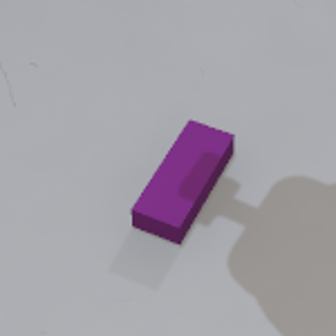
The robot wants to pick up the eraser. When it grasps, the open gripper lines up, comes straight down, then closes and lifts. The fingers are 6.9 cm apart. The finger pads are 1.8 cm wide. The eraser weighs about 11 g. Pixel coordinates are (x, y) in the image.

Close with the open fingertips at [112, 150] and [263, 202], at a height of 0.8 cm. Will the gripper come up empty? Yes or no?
No
